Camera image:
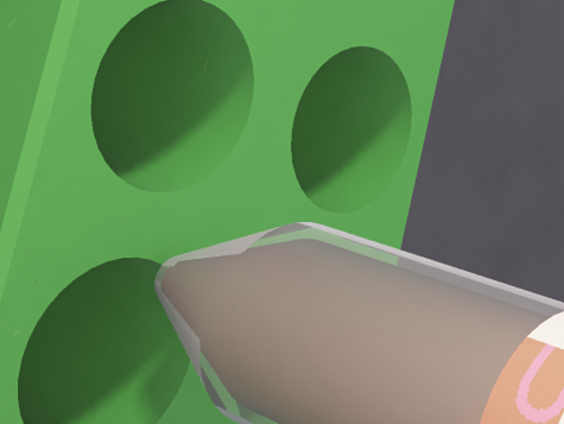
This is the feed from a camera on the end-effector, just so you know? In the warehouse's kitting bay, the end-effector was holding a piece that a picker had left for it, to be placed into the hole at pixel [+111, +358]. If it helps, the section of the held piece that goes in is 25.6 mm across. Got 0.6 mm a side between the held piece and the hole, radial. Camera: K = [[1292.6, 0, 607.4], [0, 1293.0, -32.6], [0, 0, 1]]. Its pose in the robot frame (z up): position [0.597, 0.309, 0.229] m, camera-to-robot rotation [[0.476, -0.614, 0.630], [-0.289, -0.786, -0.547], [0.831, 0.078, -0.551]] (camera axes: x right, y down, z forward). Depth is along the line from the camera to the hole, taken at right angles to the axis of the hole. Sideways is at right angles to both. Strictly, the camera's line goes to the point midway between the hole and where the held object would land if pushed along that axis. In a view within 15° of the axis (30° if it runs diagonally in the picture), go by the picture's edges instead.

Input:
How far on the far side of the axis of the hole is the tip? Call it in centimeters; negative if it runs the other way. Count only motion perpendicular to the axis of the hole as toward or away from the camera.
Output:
0.28

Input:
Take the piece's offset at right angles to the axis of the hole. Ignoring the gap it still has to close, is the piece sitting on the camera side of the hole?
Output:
No

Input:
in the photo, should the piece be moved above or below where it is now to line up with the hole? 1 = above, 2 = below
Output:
2

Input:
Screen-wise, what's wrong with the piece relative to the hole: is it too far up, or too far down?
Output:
It's too far up on the screen.

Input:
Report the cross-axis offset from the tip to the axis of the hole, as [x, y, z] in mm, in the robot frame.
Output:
[-12.2, -2.4, 0.0]

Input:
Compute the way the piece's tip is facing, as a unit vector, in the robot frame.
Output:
[0.05, -0.01, -1.00]

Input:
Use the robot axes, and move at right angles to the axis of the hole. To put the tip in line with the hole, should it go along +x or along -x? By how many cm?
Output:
-x, 1.22 cm

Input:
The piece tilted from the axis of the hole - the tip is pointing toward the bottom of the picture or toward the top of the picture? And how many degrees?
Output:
up, 2 degrees

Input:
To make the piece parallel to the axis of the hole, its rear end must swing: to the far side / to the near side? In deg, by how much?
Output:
far side, 2 degrees

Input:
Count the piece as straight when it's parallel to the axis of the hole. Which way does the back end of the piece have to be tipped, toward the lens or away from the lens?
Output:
Away from the lens

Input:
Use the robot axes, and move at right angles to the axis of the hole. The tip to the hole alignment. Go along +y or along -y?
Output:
-y

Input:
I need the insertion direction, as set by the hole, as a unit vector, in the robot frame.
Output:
[0.00, 0.00, -1.00]
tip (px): [175, 278]
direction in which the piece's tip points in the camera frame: [-0.80, -0.10, 0.59]
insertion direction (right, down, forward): [-0.83, -0.08, 0.55]
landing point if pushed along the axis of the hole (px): [166, 276]
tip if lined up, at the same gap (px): [119, 361]
